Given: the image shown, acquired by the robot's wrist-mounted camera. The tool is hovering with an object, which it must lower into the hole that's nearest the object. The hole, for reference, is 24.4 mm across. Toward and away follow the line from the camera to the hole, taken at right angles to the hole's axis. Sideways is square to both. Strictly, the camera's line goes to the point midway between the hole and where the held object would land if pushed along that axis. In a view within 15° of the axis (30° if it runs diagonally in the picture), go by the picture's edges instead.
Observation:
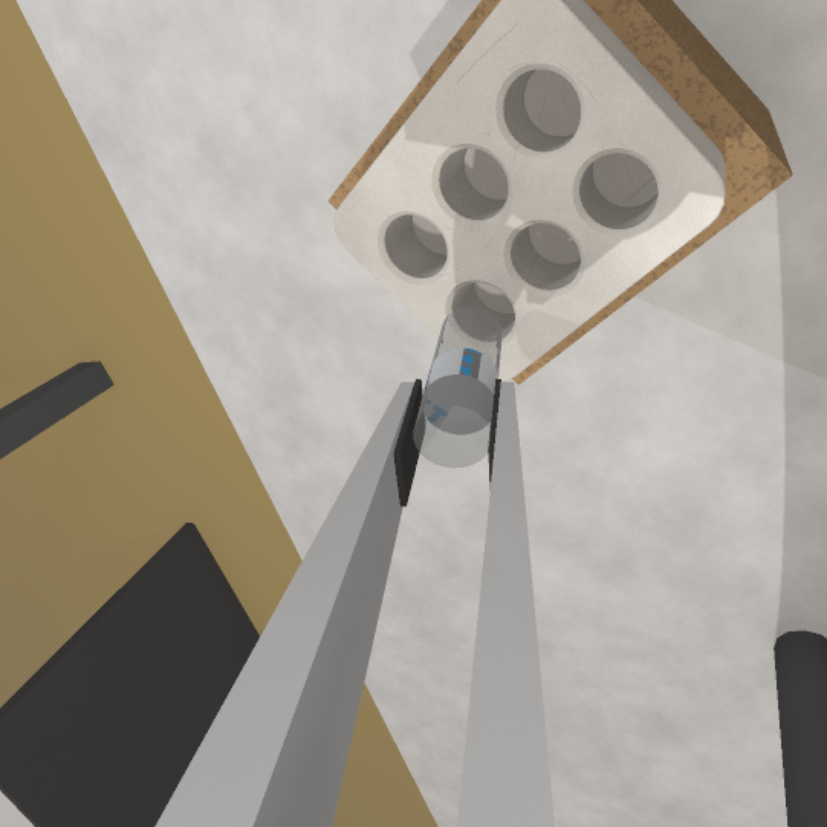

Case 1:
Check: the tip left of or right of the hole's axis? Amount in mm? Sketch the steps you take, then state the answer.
Tip at (472, 331), hole at (481, 315)
Gap along the axis ≈ 11.8 mm
Pushed straight in, it lands at (483, 315)
Its miss has a component of 2.2 px right
Scale that way ≈ 2.77 px/mm
Offset = 2.2 / 2.77 = 0.8 mm
Answer: Right, 0.8 mm
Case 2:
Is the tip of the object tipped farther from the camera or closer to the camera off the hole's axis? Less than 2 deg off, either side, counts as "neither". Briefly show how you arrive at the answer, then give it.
Tip at (472, 331)
50 mm back along its center line: (455, 424)
If it were straight, that would be at (407, 420)
The difference has a component of 19.9 px closer to the camera
At about 2.67 px/mm, that's 19.9 / 2.67 = 7.5 mm
Its rear end leans asin(7.5 / 50) = 9° that way, so its tip points farther from the camera
Answer: Farther
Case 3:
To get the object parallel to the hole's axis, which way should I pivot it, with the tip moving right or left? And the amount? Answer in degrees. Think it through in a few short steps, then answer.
Tip at (472, 331)
50 mm back along its center line: (455, 424)
If it were straight, that would be at (407, 420)
The difference has a component of 40.9 px right
At about 3.67 px/mm, that's 40.9 / 3.67 = 11.1 mm
Its rear end leans asin(11.1 / 50) = 13° that way, so its tip points left
Answer: Right, 13 deg
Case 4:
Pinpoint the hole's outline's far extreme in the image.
(465, 337)
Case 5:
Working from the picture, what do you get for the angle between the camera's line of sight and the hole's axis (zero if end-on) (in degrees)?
35 deg
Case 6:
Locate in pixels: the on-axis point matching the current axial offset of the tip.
(469, 331)
